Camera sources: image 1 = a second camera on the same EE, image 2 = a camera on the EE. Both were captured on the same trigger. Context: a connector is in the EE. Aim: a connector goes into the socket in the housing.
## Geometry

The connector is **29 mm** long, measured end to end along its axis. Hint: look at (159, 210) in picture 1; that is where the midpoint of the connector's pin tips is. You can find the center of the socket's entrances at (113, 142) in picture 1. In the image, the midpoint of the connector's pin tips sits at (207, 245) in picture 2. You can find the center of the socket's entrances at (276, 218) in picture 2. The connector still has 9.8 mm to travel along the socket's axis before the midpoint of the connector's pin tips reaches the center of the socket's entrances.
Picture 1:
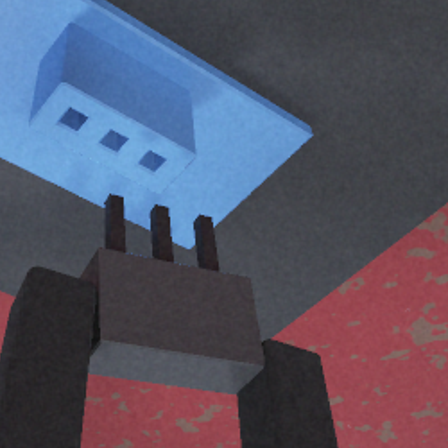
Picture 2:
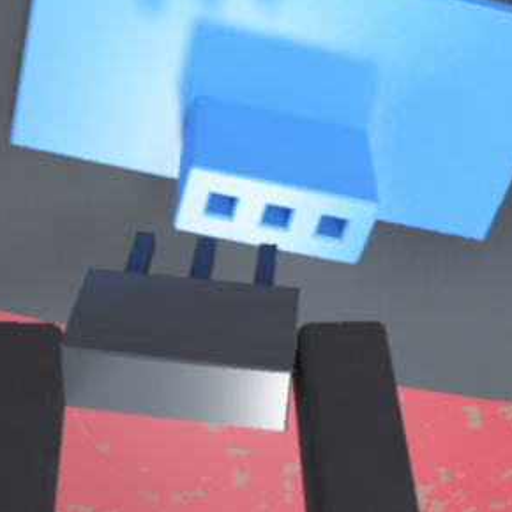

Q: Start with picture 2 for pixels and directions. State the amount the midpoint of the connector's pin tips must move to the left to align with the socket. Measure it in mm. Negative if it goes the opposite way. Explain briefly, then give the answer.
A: Tip at (207, 245), socket at (276, 218)
Gap along the axis ≈ 9.8 mm
Pushed straight in, it lands at (209, 200)
Its miss has a component of 67.2 px to the left
Scale that way ≈ 7.21 px/mm
Offset = 67.2 / 7.21 = 9.3 mm
=> -9.3
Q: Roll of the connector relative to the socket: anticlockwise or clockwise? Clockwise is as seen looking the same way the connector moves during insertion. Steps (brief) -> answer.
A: Across its tip, its midline runs from (137, 238) to (277, 251)
Matched to the socket, that would run from (138, 226) to (274, 263)
So it's rolled about 12° anticlockwise
=> Anticlockwise
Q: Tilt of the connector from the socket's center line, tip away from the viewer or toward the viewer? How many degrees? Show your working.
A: If it were straight, the connector would be seen about 40° from end-on
It's seen about 35° from end-on
Its tail end leans 40 - 35 = 5° toward the viewer, so its tip points away from the viewer
=> 5° away
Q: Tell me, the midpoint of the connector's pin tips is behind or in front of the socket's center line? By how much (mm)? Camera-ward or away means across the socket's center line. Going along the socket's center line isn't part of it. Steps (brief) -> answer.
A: Picture 2: tip at (207, 245), socket at (276, 218)
Picture 1: tip at (159, 210), socket at (113, 142)
Let g be the gap along the axis, d the offset away from picture 2's camera, and s the offset to the right in picture 2
s ≈ -9.3 mm
In picture 2 it looks 3.3 mm out along the axis: 0.62 g + 0.79 d + 0.04 s = 3.3
In picture 1 it looks 10.8 mm out along the axis: 0.64 g - 0.73 d - 0.24 s = 10.8
Solving: g = 9.9 mm, d = -3.1 mm
=> 3.1 mm in front
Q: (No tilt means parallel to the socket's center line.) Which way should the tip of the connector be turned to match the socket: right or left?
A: Left
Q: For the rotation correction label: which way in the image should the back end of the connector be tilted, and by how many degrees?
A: Right, 5°
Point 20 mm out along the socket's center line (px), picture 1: (110, 228)
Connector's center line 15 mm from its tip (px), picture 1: (165, 287)
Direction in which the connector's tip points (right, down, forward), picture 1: [-0.07, -0.72, 0.69]
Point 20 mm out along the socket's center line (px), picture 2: (279, 316)
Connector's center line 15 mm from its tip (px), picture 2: (190, 315)
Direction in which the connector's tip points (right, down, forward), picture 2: [0.15, -0.43, 0.89]
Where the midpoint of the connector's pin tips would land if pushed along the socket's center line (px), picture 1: (158, 170)
